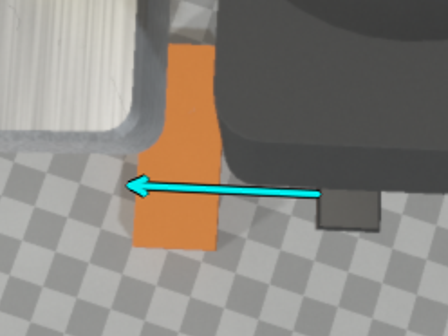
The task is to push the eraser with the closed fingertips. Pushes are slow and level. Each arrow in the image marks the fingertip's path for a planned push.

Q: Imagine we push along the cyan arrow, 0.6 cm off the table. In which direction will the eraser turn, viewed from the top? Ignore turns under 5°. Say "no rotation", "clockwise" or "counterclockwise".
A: clockwise
